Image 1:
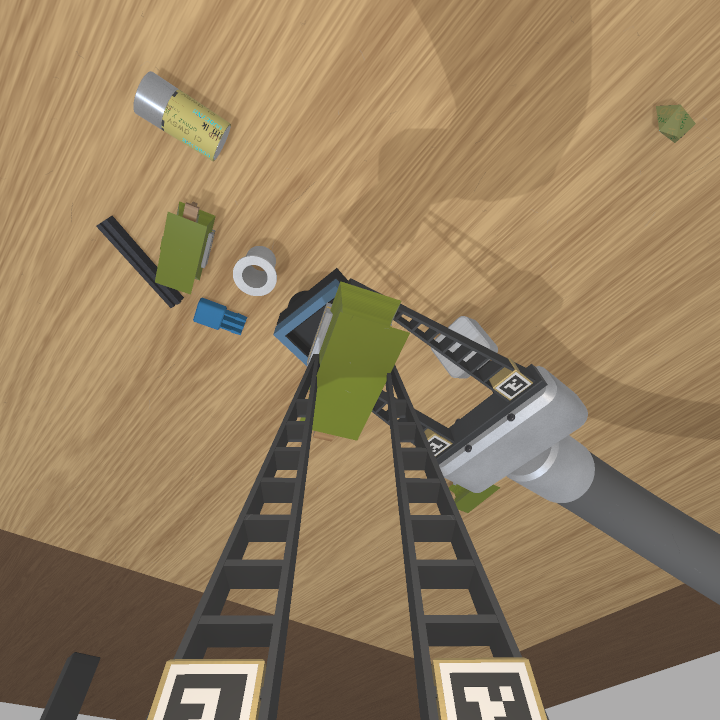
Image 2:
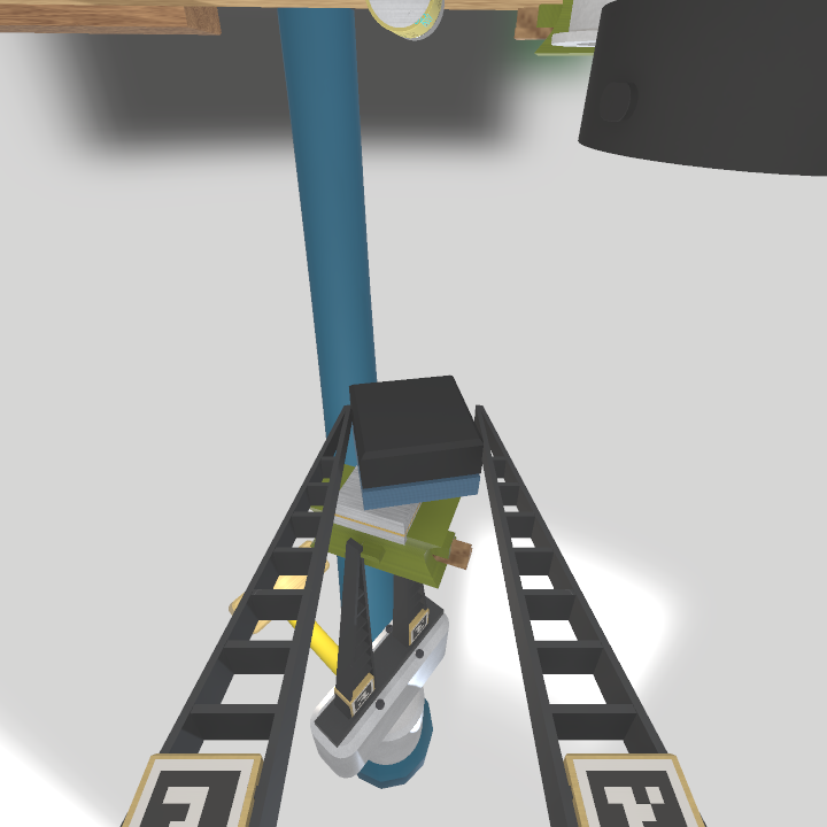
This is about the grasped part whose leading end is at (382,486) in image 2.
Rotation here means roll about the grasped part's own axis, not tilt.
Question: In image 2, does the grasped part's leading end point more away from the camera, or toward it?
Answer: toward
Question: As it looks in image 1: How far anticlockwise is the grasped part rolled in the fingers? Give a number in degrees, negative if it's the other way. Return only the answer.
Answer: -19
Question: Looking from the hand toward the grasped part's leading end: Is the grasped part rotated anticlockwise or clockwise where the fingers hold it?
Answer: clockwise
